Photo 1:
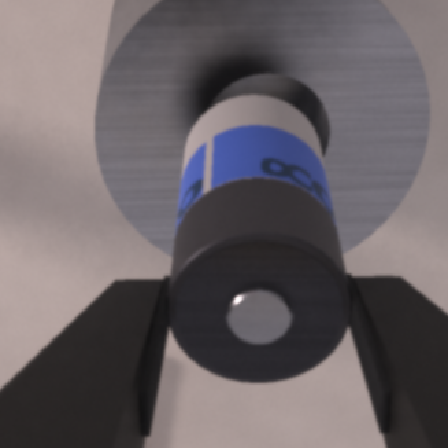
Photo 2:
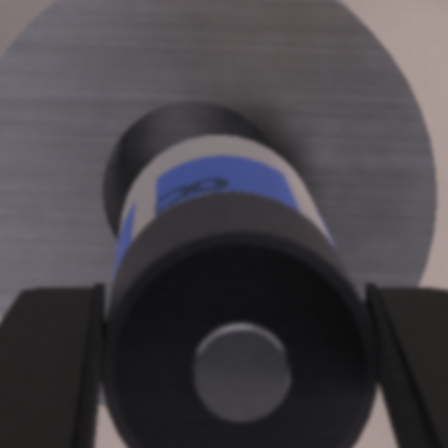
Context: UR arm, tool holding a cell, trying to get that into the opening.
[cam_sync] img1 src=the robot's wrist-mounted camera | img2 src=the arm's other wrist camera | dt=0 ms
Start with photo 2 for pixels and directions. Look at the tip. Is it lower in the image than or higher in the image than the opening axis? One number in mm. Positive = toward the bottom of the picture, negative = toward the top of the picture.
+2
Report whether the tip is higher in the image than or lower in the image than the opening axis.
Lower
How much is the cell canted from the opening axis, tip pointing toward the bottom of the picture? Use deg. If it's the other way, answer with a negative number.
0
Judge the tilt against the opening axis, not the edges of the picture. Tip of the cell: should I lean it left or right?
Right.
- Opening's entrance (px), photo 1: [265, 136]
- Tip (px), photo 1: [252, 158]
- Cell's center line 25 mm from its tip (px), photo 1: [255, 224]
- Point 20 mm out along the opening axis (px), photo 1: [277, 180]
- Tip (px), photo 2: [218, 231]
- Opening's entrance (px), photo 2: [194, 192]
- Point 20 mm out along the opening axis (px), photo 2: [185, 227]
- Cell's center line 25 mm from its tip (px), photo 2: [227, 288]
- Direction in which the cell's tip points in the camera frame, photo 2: [0.00, -0.01, 1.00]
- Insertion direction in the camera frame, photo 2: [0.08, -0.01, 1.00]
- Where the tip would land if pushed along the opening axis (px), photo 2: [221, 206]
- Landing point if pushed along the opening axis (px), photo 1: [246, 128]
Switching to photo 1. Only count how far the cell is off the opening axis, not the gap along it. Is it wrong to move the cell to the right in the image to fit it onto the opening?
No
